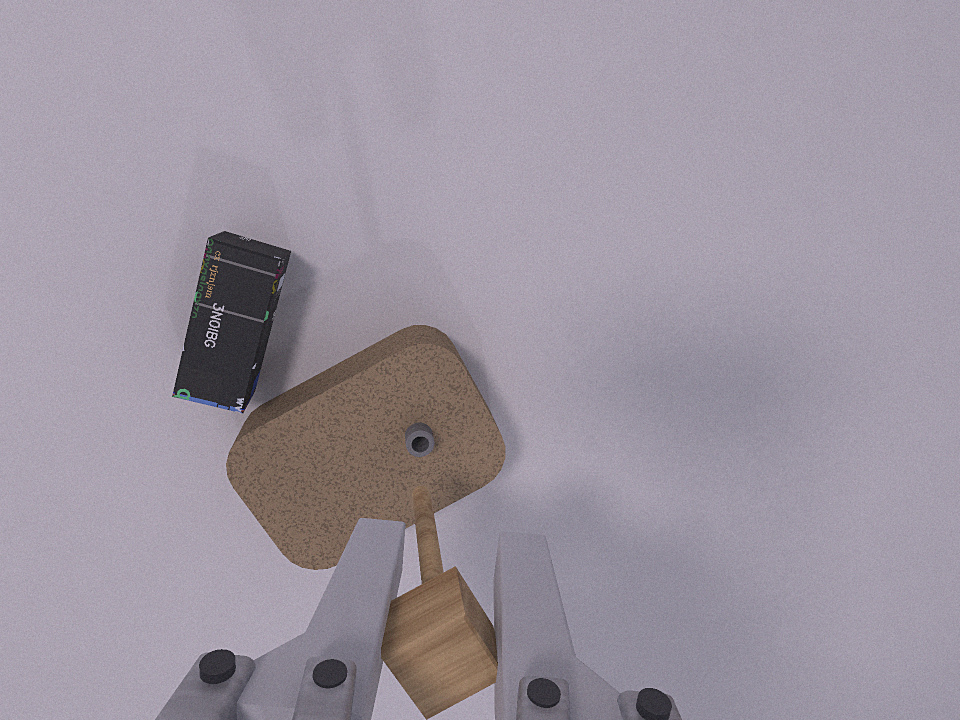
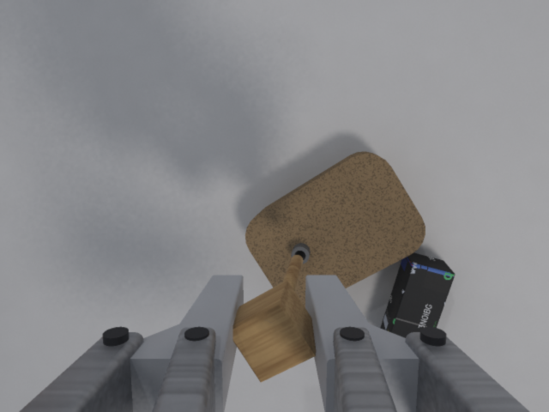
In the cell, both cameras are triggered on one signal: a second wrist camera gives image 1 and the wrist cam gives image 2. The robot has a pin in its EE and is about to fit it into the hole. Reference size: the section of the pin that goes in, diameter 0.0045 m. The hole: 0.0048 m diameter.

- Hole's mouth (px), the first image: (420, 444)
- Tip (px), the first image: (421, 493)
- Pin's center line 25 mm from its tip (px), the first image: (429, 552)
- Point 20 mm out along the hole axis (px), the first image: (425, 478)
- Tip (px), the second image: (297, 260)
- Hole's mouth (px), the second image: (300, 255)
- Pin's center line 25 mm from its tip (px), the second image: (288, 286)
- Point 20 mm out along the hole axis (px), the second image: (294, 272)
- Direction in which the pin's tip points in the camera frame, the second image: [0.16, -0.18, 0.97]
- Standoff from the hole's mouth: 19.3 mm
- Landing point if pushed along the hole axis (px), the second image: (301, 245)
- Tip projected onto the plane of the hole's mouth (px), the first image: (416, 459)
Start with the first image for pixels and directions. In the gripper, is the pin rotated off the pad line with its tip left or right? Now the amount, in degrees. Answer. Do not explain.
9 degrees left
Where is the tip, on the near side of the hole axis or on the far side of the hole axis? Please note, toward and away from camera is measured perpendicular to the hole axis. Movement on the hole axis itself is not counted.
Far side
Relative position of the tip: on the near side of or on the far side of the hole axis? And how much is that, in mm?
4.2 mm to the far side
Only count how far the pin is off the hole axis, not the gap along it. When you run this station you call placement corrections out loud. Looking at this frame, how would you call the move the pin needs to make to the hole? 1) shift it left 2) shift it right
2
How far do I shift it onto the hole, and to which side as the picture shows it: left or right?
1.6 mm to the right
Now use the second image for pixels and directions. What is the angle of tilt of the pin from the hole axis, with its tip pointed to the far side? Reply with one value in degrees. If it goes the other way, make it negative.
0
